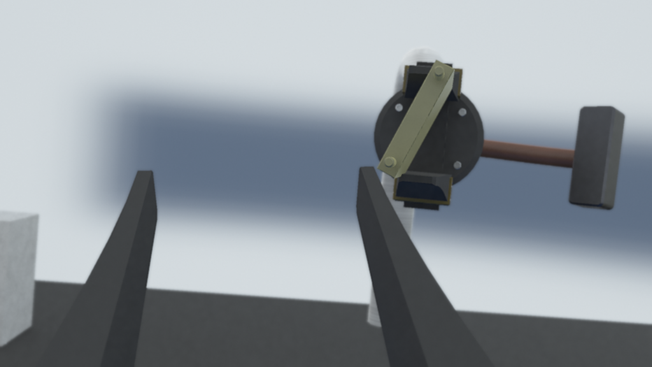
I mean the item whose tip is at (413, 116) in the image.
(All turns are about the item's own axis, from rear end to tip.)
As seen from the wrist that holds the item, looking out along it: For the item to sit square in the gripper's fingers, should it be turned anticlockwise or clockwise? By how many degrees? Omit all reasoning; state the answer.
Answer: clockwise, 23.6°
